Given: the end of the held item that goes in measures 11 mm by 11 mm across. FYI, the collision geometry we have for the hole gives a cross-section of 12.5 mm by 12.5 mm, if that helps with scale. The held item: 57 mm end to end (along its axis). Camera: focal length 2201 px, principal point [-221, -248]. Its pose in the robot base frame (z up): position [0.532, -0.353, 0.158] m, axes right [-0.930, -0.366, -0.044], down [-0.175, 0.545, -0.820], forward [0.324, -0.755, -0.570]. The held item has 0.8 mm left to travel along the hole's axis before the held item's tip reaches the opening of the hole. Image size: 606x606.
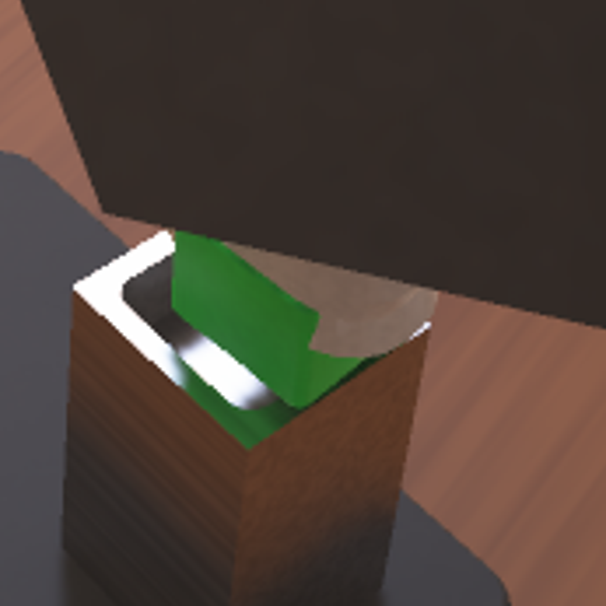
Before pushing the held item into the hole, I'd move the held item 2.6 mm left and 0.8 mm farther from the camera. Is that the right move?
Not yet. Roll the held item 3° clockwise, as seen from its back end. Then make that move, and slide it straight in.
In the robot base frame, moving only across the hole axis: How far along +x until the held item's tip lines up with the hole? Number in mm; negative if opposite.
2.6
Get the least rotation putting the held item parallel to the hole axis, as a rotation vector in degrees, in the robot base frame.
[2, -1, 0]
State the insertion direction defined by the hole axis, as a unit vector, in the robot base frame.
[0.00, 0.00, -1.00]
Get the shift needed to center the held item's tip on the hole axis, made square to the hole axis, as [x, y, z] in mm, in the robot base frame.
[2.6, -0.5, 0.0]
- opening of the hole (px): [249, 305]
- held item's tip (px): [290, 314]
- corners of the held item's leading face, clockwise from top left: [171, 309], [283, 224], [411, 319], [298, 412]
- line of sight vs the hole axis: 42°
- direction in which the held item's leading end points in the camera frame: [0.08, 0.80, 0.59]
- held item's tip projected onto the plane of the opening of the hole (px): [289, 322]
